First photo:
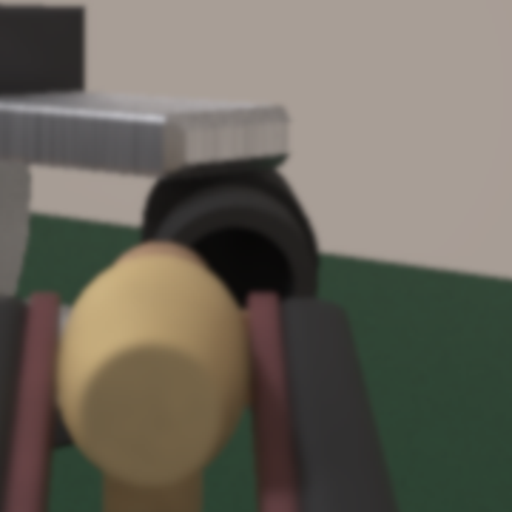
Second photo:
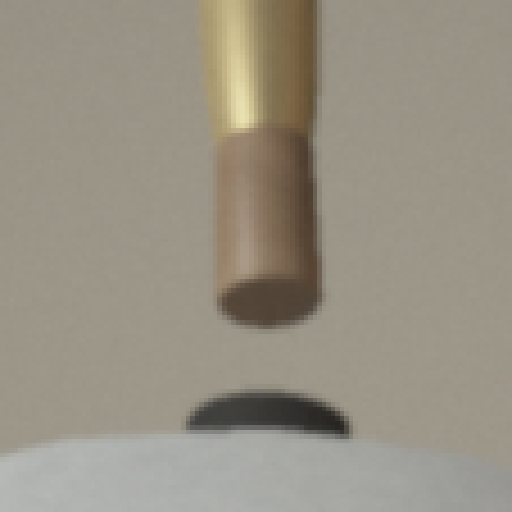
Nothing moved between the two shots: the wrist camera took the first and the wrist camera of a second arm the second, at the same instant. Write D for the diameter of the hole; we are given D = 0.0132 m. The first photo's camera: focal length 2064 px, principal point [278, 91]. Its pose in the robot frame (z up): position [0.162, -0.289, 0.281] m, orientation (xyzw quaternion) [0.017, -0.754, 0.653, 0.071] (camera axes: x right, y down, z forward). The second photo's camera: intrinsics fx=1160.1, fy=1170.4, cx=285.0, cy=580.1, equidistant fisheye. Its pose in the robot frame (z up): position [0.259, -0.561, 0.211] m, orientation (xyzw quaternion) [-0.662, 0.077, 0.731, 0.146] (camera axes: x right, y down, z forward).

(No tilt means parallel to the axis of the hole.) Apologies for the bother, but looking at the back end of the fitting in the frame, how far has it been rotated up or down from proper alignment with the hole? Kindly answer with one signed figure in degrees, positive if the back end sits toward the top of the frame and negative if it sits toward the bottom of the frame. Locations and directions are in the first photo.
+4°
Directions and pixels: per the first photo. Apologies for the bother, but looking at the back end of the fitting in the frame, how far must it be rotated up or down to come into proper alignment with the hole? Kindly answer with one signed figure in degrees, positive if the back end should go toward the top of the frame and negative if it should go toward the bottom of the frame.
-4°
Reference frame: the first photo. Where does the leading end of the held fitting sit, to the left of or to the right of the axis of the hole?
Left
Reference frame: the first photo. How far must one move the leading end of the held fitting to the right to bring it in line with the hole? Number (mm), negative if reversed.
8.1
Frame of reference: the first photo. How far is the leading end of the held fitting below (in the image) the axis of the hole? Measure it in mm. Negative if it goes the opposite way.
-0.6
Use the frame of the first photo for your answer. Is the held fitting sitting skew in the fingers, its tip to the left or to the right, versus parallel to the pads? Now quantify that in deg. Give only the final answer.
Right, 1 degree
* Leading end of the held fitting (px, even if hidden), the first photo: [159, 298]
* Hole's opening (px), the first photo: [234, 286]
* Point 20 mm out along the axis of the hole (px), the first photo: [241, 318]
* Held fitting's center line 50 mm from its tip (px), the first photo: [154, 361]
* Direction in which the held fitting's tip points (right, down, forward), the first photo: [-0.05, 0.00, 1.00]
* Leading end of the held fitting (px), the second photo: [269, 303]
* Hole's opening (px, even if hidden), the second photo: [269, 426]
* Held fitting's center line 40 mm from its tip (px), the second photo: [260, 29]
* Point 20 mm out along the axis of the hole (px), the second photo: [275, 270]
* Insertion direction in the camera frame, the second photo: [-0.03, 0.95, -0.30]
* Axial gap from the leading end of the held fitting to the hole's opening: 10.7 mm
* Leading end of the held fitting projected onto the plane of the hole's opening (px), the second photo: [265, 393]
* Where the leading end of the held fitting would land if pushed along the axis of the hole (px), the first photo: [159, 281]
